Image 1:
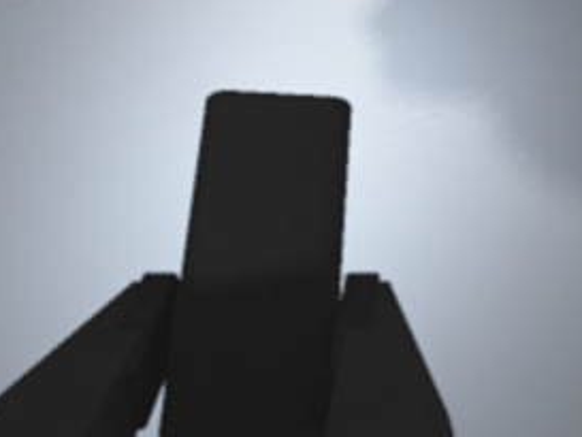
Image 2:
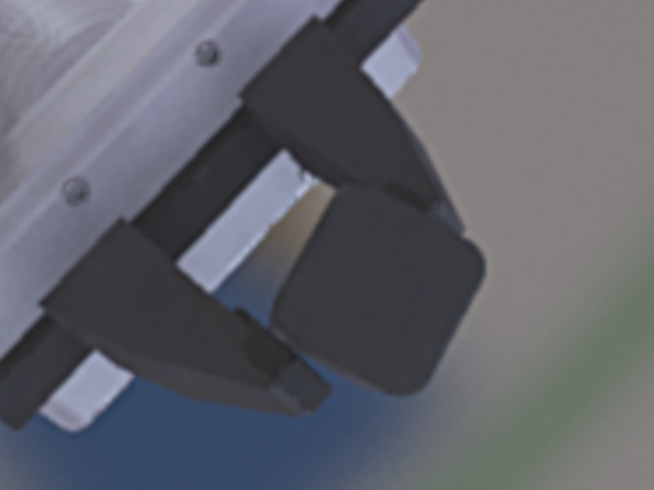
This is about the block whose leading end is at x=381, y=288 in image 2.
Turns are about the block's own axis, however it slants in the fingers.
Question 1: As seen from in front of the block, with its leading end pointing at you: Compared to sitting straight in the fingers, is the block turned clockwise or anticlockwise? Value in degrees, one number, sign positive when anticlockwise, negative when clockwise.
13.2

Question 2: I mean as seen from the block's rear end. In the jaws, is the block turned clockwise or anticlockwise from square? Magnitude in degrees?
13.2 degrees clockwise

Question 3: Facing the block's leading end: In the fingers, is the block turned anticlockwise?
Yes
